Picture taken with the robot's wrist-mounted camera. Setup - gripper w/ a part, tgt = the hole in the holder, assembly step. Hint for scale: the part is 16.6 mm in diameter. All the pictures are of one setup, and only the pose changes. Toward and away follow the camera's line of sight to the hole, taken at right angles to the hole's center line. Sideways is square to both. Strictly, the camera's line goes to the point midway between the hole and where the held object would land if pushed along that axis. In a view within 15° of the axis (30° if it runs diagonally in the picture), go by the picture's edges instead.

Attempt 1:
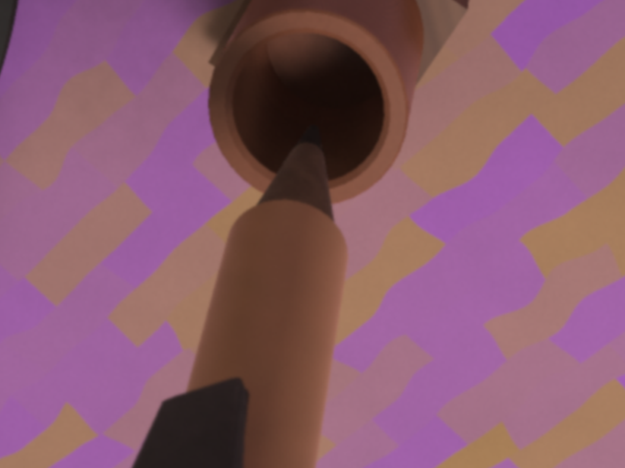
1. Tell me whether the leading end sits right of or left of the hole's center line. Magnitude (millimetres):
2 mm right
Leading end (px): (313, 129)
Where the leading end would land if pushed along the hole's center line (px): (319, 112)

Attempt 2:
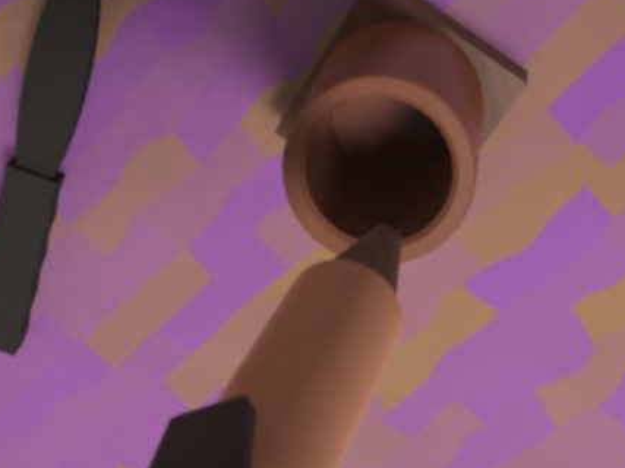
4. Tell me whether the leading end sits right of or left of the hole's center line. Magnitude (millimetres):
5 mm right
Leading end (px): (397, 217)
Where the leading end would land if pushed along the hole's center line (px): (403, 194)

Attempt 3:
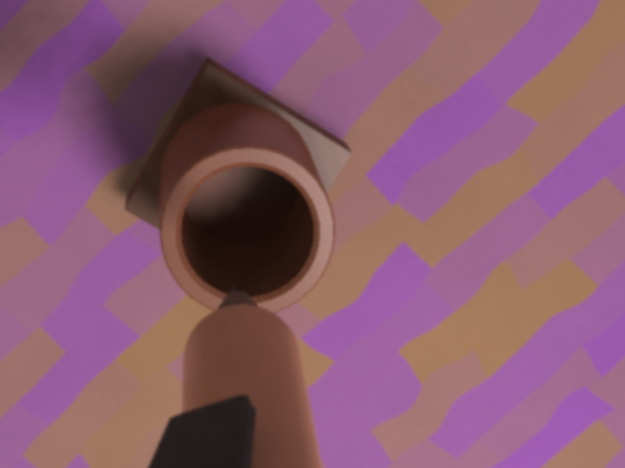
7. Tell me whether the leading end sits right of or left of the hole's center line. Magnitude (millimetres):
4 mm left
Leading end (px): (236, 290)
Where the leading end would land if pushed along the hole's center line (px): (229, 241)

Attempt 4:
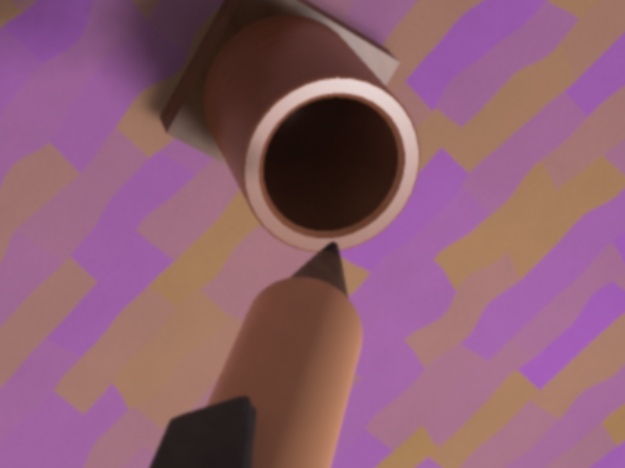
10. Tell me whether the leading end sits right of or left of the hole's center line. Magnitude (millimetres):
6 mm left
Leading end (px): (333, 246)
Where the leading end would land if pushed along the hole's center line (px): (299, 191)

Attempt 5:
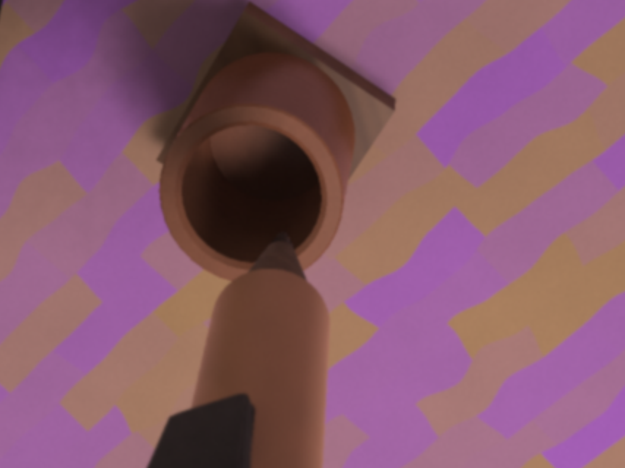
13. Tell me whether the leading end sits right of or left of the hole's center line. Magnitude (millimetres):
7 mm right
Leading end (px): (282, 236)
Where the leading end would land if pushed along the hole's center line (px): (292, 202)

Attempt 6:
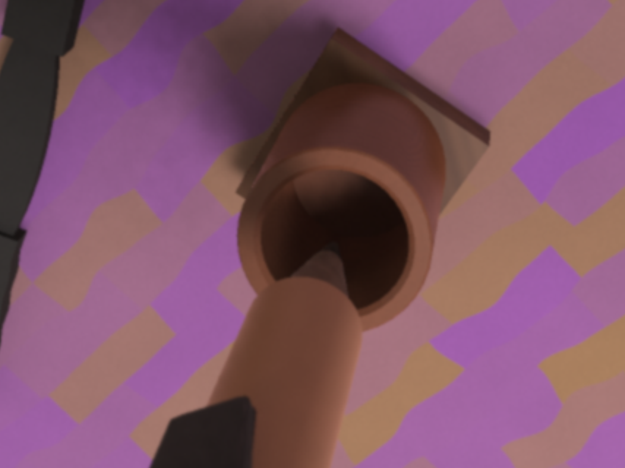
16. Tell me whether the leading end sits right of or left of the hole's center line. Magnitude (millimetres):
0 mm
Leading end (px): (333, 246)
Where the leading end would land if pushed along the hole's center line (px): (333, 244)

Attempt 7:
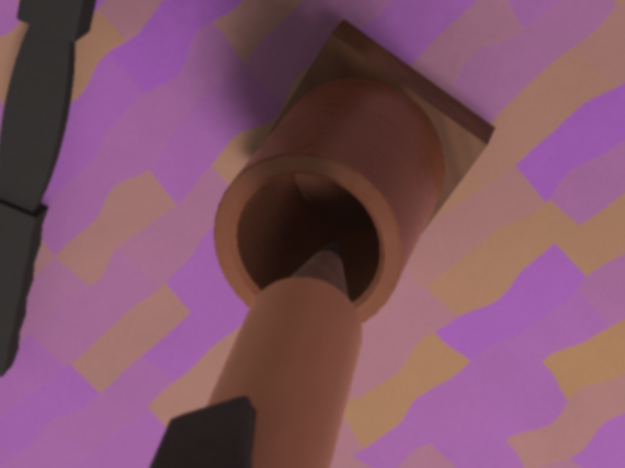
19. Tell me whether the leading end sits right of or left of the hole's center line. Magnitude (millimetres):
4 mm right
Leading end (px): (333, 246)
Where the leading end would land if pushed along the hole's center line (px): (336, 241)

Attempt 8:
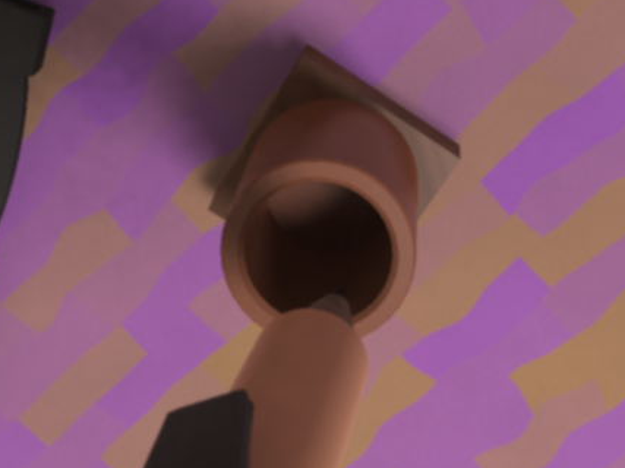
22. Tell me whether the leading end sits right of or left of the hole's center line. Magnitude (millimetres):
5 mm right
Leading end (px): (341, 292)
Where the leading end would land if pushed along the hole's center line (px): (341, 290)
